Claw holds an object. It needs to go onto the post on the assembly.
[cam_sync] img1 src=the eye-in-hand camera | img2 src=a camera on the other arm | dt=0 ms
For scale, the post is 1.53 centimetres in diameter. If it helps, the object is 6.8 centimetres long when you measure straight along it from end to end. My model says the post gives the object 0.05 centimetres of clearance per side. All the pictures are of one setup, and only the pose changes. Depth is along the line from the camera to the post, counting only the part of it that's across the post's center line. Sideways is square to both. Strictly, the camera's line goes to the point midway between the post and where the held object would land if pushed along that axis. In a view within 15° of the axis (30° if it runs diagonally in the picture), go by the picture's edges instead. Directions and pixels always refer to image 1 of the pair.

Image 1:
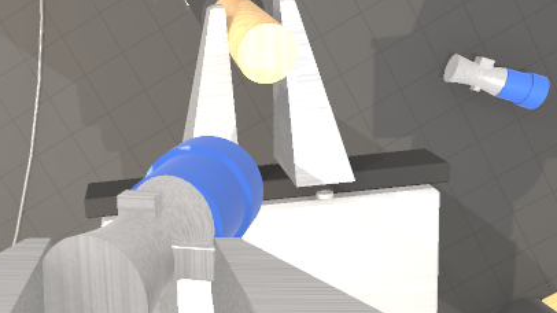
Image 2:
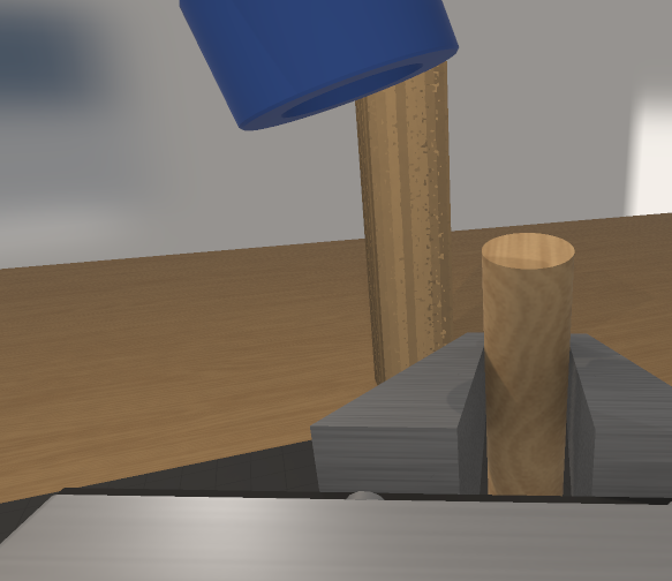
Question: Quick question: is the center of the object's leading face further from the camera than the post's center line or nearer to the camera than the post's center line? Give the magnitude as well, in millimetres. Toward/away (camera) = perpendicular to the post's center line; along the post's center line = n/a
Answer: 14.2 mm further

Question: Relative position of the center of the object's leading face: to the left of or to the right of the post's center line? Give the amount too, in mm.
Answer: 26.8 mm left

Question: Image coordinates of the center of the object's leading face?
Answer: (210, 188)

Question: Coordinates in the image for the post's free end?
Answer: (267, 54)

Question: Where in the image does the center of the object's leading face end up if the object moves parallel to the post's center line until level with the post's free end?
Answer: (199, 149)

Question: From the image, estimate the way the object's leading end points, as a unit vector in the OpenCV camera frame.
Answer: [0.37, -0.26, 0.89]

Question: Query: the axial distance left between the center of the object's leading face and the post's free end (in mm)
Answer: 28.4

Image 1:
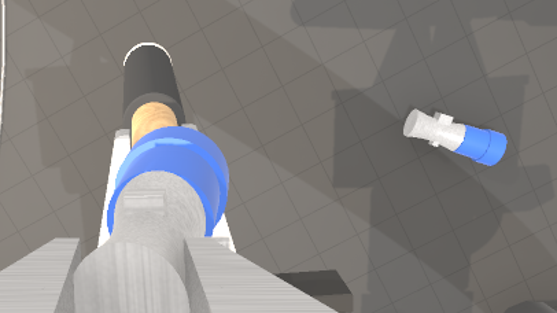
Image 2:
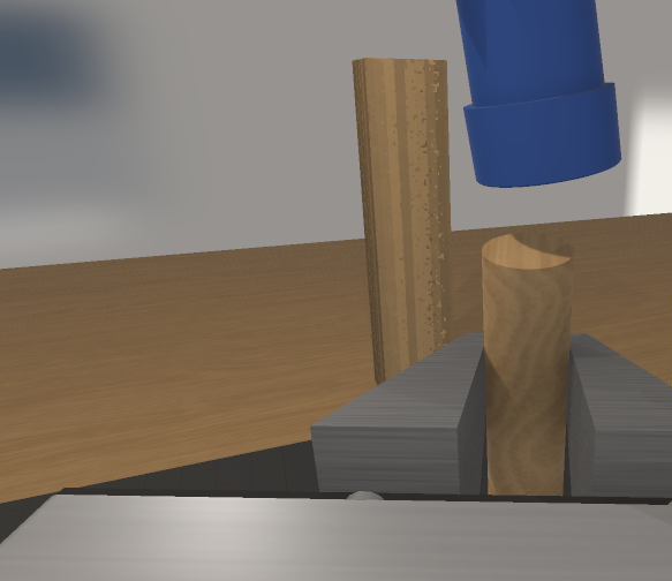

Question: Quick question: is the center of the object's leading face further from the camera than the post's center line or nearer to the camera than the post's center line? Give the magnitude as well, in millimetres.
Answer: 9.3 mm nearer

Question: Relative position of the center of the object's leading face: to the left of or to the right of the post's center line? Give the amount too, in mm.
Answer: 3.9 mm right

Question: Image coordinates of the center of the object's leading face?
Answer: (175, 177)

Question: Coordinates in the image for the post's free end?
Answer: (162, 198)

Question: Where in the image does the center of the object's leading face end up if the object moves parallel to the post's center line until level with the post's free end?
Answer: (173, 162)

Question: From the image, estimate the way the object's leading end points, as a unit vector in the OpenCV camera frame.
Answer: [0.18, -0.31, 0.93]

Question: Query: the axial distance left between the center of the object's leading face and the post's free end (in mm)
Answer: 10.8

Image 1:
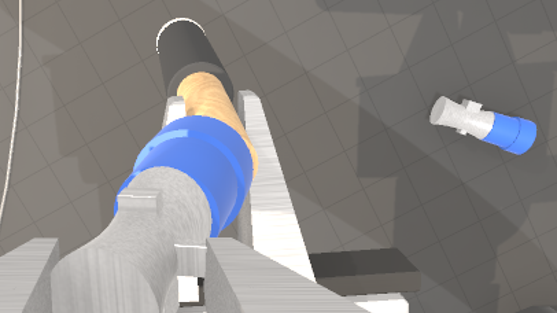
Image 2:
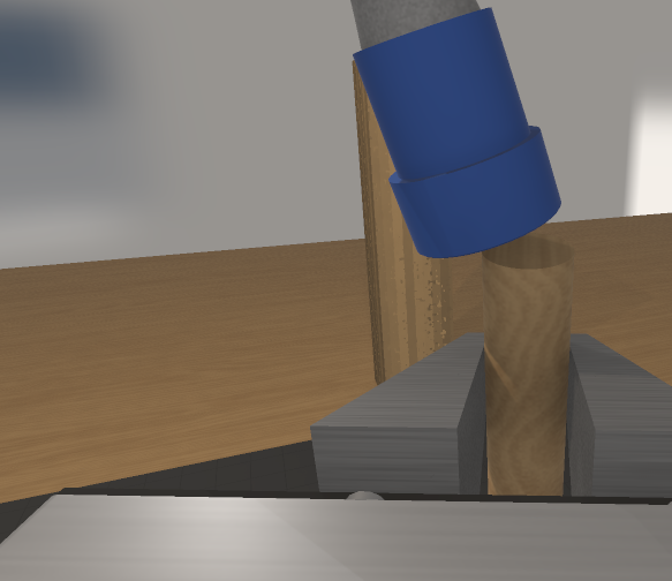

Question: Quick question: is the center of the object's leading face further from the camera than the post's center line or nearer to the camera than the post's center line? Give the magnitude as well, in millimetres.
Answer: 2.9 mm nearer

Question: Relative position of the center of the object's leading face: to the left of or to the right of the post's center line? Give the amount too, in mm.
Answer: 5.9 mm left

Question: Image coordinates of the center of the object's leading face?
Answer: (199, 167)

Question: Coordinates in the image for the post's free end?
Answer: (225, 165)

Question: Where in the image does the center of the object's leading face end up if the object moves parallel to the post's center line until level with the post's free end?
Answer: (198, 161)

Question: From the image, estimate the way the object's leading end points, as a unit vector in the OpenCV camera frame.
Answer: [0.32, -0.36, 0.88]

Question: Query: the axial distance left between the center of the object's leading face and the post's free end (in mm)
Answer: 3.8

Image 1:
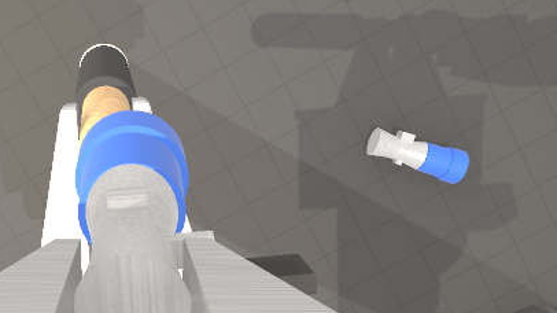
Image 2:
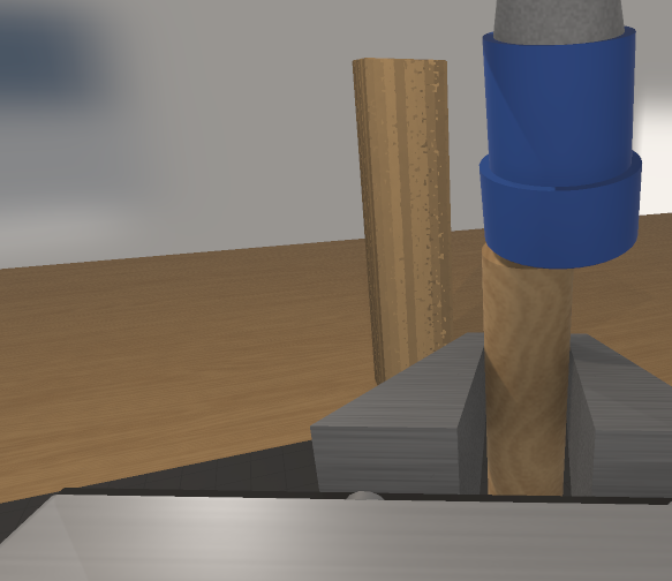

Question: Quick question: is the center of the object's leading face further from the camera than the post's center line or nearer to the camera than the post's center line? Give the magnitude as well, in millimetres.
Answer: 0.8 mm nearer

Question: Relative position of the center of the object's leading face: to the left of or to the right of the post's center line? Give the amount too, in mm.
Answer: 5.3 mm right

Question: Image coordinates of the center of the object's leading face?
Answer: (131, 161)

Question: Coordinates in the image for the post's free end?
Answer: (109, 164)

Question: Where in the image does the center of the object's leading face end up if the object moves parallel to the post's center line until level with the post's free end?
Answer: (131, 158)

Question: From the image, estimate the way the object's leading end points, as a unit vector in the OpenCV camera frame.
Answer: [0.02, -0.39, 0.92]

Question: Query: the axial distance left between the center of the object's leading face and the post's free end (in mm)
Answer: 2.5

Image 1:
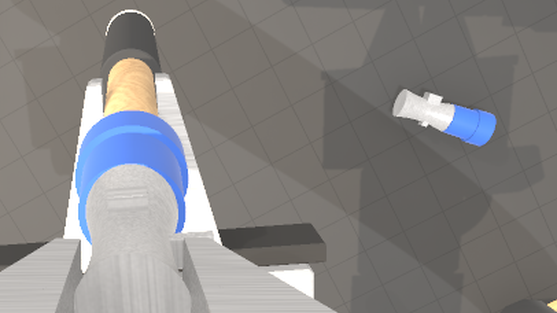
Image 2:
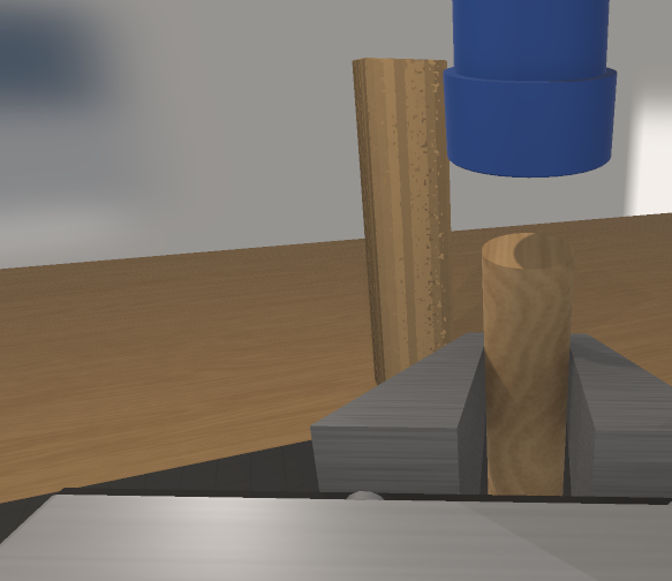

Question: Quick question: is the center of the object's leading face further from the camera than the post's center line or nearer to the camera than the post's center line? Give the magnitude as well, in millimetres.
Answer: 0.0 mm

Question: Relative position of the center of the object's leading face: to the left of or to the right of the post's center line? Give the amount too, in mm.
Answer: 0.0 mm

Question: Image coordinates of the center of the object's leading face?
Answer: (131, 161)

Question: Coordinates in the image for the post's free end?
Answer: (131, 140)

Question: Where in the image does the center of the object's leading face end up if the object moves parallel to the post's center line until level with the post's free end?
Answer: (131, 140)

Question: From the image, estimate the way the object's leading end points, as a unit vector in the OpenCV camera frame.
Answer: [0.02, -0.39, 0.92]

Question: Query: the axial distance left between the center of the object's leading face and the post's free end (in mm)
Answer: 15.6
